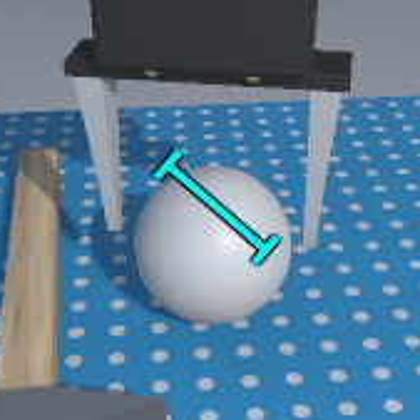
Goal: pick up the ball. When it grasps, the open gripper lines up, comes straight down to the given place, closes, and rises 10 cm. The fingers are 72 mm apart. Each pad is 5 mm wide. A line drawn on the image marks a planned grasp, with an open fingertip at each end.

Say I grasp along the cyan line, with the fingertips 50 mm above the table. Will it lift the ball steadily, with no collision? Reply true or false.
false
